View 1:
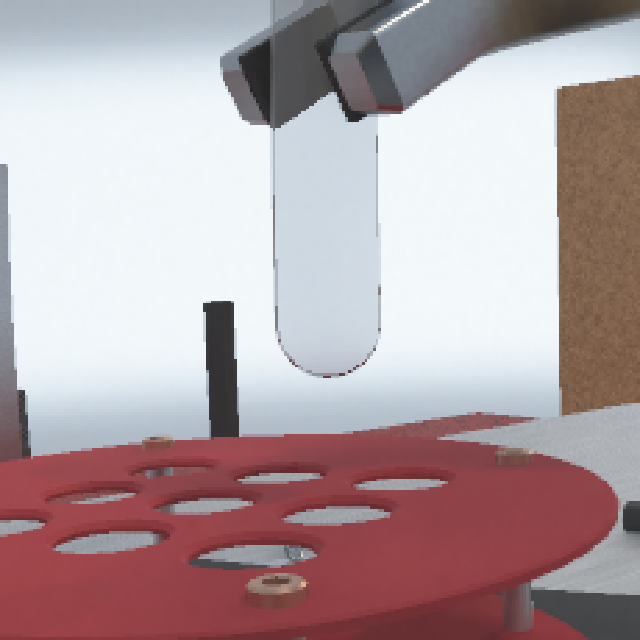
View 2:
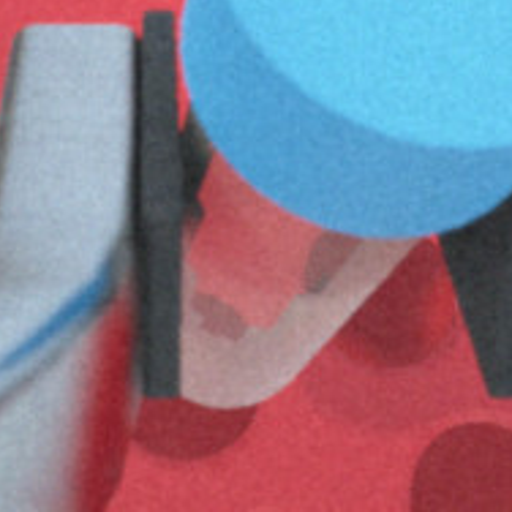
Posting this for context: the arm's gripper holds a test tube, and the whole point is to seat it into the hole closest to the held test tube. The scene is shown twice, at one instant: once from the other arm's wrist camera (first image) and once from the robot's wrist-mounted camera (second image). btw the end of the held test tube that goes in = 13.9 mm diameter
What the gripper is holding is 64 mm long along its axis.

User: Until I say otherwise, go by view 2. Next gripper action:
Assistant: It's lined up and straight, so guide it straight in.
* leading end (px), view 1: (330, 376)
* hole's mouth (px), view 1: (336, 509)
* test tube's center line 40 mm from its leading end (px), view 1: (324, 72)
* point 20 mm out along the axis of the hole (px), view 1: (329, 358)
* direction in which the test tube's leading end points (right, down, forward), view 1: [0.02, 0.99, 0.16]
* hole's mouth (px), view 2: (184, 369)
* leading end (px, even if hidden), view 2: (213, 329)
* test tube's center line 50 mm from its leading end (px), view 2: (349, 80)
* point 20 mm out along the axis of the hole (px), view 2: (211, 316)
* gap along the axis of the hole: 17.6 mm
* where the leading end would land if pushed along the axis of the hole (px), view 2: (189, 374)
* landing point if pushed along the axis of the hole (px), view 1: (336, 508)
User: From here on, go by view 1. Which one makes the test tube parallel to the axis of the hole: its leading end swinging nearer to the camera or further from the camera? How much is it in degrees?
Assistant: 0°
